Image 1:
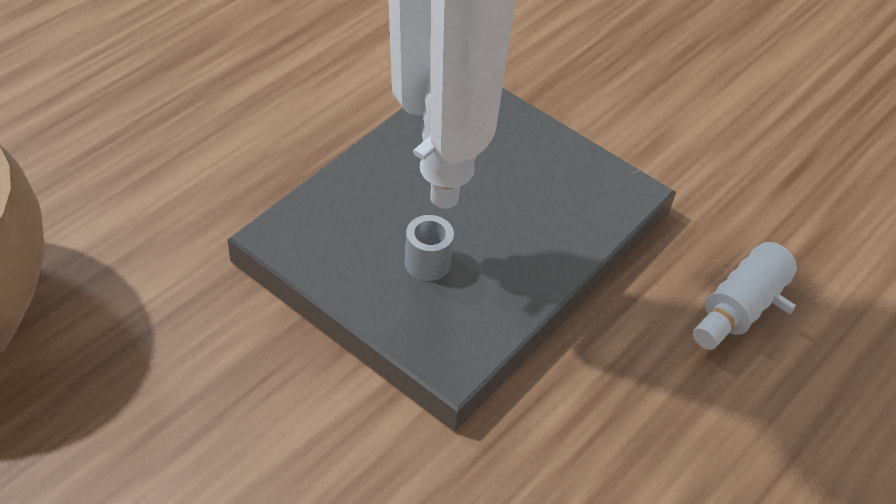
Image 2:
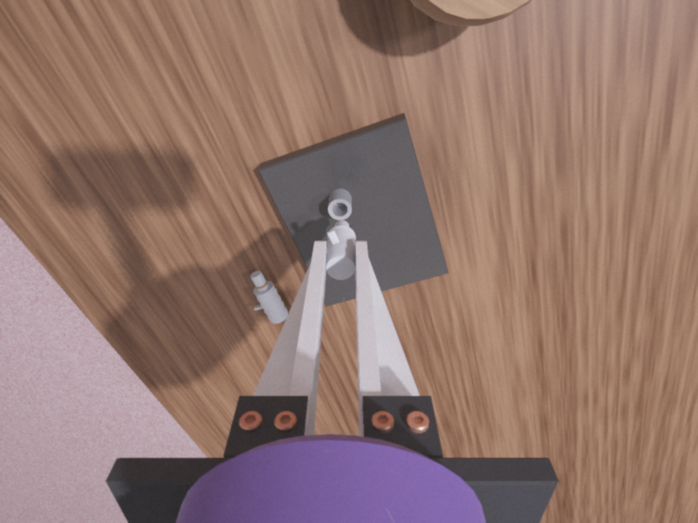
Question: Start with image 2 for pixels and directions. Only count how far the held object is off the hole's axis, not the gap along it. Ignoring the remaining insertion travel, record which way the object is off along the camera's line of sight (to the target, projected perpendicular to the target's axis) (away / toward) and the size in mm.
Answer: Away, 4.0 mm
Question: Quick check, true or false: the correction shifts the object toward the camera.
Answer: True
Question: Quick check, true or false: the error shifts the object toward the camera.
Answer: False
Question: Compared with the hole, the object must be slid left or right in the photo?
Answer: Left
